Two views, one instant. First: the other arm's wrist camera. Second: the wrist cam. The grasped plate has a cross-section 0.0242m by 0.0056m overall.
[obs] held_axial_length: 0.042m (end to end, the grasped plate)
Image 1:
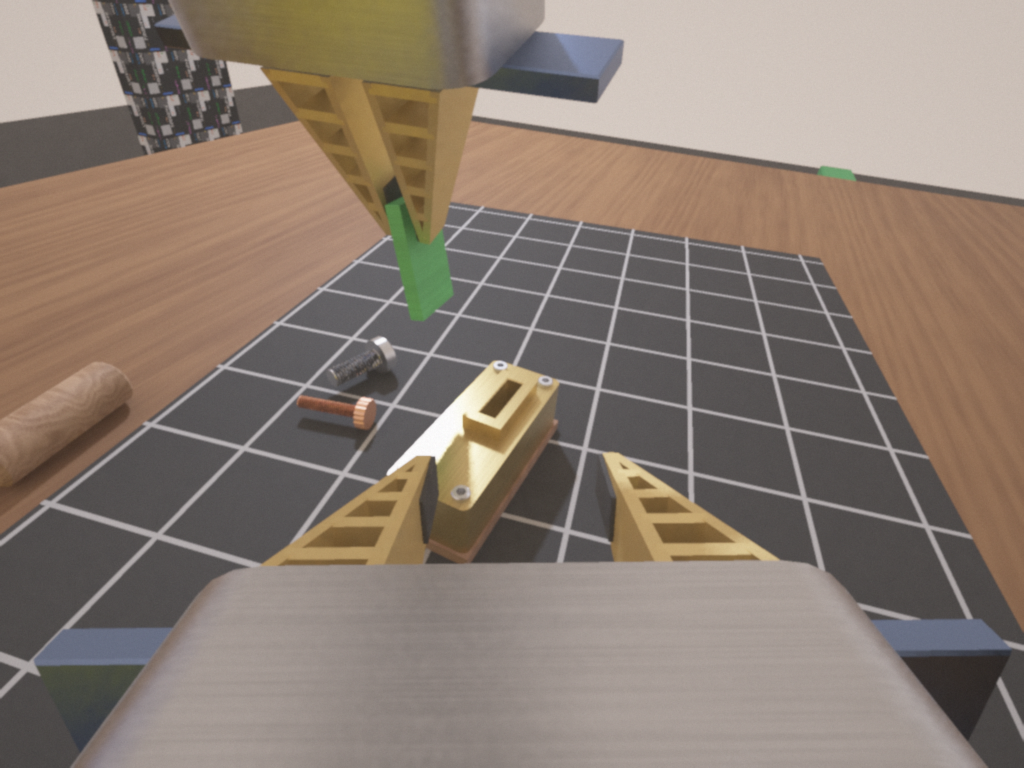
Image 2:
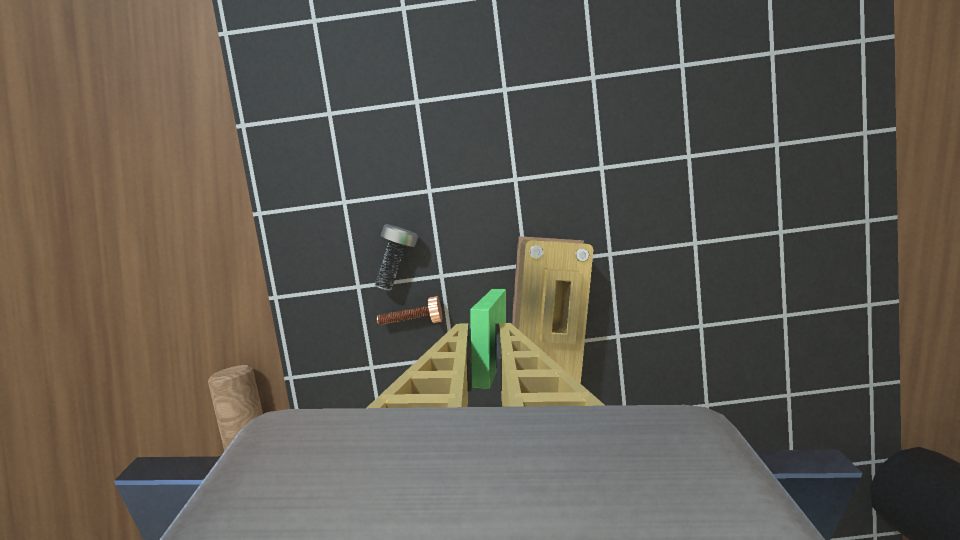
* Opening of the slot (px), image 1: (501, 397)
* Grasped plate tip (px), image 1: (433, 307)
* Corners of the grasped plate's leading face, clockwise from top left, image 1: (411, 320), (441, 294), (453, 295), (423, 321)
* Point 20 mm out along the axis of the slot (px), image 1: (504, 356)
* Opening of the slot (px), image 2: (561, 307)
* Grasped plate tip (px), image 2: (499, 318)
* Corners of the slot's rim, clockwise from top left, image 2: (556, 280), (571, 281), (566, 333), (552, 332)
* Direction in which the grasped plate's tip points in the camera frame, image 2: [0.18, -0.10, 0.98]
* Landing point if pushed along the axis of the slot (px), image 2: (496, 303)
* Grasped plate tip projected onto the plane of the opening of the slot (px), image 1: (435, 373)

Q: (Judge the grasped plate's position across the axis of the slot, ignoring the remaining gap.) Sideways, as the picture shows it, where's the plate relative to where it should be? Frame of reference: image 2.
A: Too far left

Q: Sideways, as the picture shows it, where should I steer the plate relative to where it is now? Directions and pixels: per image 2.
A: Further right

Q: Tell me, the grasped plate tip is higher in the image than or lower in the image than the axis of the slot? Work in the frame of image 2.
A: Higher

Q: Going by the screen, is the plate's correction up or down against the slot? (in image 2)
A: The correction is down on the screen.

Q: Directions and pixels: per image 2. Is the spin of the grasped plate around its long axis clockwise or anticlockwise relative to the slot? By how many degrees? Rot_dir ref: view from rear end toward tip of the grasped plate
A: Anticlockwise, 4°

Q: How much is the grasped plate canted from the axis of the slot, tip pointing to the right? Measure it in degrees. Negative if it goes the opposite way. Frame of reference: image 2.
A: 10

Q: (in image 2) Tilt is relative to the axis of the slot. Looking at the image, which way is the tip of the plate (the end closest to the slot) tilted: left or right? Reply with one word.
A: right
